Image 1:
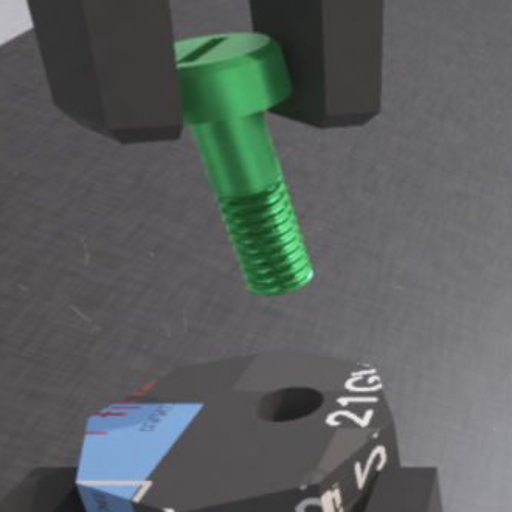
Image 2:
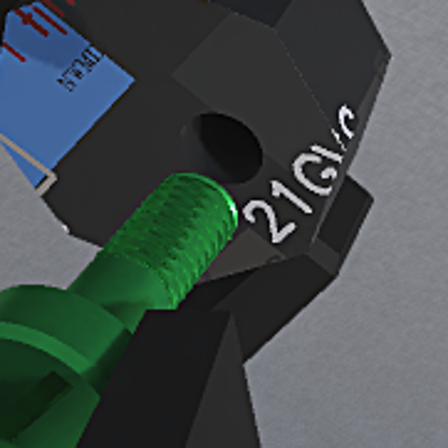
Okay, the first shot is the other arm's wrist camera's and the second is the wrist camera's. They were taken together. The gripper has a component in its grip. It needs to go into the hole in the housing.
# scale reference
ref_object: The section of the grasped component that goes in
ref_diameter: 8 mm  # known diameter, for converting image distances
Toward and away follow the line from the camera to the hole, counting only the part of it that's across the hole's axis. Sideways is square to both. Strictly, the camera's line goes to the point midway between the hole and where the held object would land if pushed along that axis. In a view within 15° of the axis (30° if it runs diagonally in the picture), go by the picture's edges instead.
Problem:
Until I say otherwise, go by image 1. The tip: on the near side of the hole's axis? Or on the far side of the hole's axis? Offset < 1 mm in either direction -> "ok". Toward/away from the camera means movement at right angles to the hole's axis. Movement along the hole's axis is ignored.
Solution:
Far side
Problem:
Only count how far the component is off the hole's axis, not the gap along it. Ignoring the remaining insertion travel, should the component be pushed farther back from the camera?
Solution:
No.
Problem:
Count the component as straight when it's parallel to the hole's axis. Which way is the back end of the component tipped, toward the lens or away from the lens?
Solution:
Toward the lens
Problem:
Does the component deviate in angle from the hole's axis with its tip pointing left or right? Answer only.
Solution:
Right
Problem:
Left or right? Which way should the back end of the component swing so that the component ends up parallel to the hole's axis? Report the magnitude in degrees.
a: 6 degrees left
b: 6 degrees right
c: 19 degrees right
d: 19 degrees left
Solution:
b
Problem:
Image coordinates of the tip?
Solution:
(281, 281)
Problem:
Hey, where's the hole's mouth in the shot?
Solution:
(288, 403)
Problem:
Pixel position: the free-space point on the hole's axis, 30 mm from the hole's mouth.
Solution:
(238, 168)
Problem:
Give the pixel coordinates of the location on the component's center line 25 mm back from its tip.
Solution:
(211, 73)
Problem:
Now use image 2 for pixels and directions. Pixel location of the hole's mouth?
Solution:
(221, 149)
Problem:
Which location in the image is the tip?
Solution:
(199, 205)
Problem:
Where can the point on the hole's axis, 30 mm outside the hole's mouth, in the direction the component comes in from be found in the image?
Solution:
(100, 339)
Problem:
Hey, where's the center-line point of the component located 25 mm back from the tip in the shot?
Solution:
(49, 385)
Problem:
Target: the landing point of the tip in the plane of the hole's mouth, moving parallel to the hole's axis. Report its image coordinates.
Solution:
(251, 123)
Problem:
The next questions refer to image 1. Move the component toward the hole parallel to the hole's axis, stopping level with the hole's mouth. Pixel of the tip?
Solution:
(302, 384)
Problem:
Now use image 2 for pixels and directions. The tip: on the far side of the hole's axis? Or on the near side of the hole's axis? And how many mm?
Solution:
Near side, 5 mm
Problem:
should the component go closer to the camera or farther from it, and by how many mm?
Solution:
farther from the camera, 5 mm
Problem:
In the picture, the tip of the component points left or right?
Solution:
right
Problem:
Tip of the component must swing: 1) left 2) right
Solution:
1
